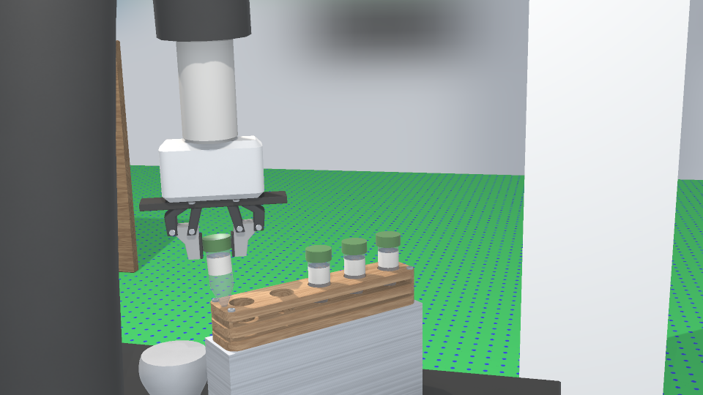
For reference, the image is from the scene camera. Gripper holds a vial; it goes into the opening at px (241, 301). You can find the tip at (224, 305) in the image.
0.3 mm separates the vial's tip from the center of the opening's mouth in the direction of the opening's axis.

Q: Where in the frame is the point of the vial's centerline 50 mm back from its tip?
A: (217, 246)
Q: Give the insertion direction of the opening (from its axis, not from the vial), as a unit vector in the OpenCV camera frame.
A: [0.02, 0.98, 0.21]
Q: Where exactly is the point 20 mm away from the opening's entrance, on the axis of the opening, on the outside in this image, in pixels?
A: (240, 278)
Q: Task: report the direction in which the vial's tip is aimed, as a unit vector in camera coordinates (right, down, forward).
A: [0.09, 0.98, 0.18]
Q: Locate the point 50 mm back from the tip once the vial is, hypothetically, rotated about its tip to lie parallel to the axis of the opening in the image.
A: (221, 246)
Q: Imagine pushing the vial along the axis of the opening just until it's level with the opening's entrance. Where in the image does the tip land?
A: (224, 306)
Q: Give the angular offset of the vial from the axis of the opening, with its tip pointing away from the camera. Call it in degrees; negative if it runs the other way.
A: -3
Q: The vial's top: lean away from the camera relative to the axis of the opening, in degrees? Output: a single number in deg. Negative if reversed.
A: 3
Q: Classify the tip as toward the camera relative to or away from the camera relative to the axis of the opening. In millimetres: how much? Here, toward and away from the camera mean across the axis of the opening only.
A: Can't tell exactly from this view: somewhere between 9 mm toward and 1 mm away. I'd look again from closer, or from another side.
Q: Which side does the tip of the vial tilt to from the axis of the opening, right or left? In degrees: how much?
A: Right, 3°
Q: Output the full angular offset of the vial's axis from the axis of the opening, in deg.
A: 4°
